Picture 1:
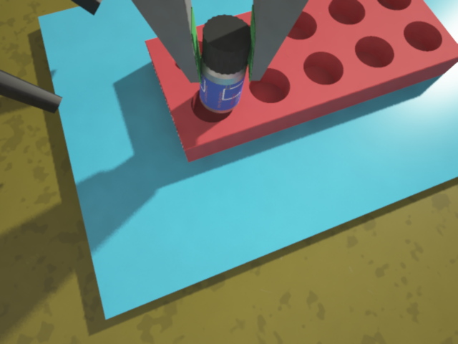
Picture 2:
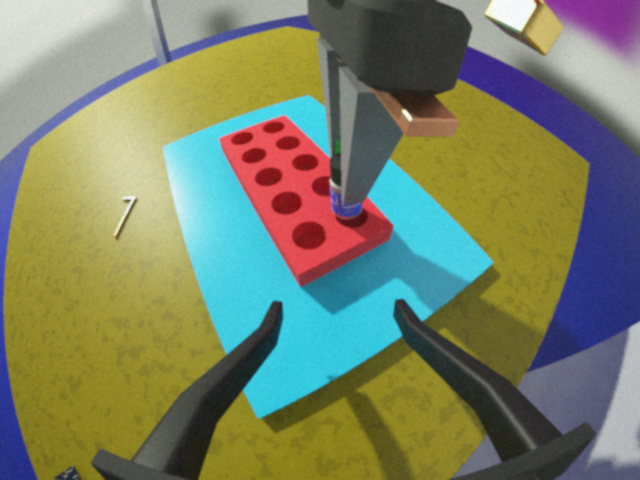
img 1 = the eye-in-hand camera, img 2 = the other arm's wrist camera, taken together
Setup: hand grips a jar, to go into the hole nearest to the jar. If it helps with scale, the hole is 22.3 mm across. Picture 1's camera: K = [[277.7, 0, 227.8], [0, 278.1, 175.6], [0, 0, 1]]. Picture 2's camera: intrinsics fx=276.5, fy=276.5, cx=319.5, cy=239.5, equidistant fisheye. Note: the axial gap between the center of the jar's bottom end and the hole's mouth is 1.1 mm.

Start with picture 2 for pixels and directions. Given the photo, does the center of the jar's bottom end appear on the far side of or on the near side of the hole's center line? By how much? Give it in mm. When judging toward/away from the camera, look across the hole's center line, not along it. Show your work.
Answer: Picture 2: bottom at (347, 210), hole at (351, 214)
Picture 1: bottom at (219, 98), hole at (212, 103)
Let g be the gap along the axis, d the offset away from picture 2's camera, and s the offset to the right in picture 2
s ≈ -3.3 mm
In picture 2 it looks 2.7 mm out along the axis: 0.65 g + 0.76 d + 0.01 s = 2.7
In picture 1 it looks 2.3 mm out along the axis: 0.54 g - 0.32 d - 0.78 s = 2.3
Solving: g = 1.1 mm, d = 2.7 mm
Answer: 2.7 mm to the far side
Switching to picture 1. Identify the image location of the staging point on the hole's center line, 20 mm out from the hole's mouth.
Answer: (210, 78)
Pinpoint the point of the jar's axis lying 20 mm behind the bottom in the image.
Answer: (223, 71)
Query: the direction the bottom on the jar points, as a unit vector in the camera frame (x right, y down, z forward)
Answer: [-0.11, 0.37, 0.92]
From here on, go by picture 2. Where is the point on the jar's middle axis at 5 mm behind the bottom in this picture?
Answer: (347, 205)
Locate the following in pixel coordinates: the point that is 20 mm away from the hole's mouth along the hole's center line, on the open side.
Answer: (354, 194)
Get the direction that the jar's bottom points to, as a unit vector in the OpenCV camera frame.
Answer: [0.08, 0.63, 0.77]
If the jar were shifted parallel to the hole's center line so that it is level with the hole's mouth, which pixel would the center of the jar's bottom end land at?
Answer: (346, 211)
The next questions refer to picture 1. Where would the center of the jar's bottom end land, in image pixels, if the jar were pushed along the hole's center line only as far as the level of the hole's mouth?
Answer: (219, 99)
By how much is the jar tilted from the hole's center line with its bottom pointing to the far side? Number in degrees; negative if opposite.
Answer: -3
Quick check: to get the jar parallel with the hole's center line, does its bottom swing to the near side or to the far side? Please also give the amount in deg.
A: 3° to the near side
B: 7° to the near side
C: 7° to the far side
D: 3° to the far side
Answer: D
